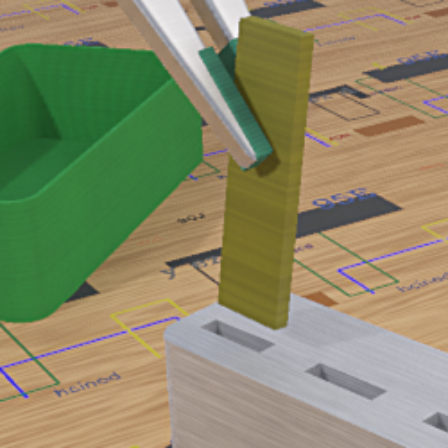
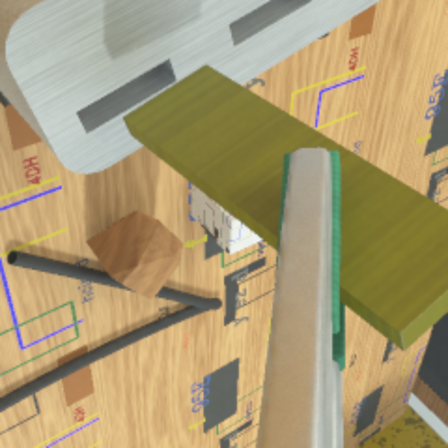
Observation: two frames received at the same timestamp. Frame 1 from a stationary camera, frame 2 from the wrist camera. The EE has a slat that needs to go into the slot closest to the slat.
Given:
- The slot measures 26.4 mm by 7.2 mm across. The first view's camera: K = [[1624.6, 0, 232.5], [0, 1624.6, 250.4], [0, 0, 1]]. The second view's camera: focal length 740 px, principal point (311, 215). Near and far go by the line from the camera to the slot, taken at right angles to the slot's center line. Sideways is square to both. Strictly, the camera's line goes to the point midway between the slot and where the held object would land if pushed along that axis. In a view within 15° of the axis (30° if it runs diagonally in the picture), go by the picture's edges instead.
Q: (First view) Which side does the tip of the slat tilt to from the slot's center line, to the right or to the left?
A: Left
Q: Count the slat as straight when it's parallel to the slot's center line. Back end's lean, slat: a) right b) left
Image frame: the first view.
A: a
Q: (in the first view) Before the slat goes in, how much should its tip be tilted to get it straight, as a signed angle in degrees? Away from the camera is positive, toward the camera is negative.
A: +3°
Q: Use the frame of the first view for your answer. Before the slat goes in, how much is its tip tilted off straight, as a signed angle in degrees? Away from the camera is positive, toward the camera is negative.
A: -3°
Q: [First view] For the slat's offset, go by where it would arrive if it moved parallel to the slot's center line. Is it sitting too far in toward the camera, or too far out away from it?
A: Too far in toward the camera
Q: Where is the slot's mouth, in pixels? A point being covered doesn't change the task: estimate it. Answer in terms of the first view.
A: (237, 335)
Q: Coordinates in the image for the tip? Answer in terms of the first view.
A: (252, 315)
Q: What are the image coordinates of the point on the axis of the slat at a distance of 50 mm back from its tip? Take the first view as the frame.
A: (265, 159)
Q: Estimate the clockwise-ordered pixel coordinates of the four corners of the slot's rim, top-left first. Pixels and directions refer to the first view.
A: (199, 327), (216, 319), (276, 344), (259, 352)
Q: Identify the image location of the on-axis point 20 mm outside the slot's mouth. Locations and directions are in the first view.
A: (234, 276)
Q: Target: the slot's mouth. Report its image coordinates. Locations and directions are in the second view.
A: (128, 95)
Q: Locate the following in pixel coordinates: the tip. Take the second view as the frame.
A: (168, 98)
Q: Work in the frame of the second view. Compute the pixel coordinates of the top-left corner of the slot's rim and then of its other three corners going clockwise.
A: (76, 112), (169, 58), (176, 80), (86, 134)
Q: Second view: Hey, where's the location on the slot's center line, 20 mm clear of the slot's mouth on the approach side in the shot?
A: (171, 137)
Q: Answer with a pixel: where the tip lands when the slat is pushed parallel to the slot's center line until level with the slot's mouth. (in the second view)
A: (149, 81)
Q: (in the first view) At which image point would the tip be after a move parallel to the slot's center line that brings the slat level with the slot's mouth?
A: (253, 341)
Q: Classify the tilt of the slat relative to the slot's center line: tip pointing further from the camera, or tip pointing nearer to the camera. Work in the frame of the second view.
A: Further
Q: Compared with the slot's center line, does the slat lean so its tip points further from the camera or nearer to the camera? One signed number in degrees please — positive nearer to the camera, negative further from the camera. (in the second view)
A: -6
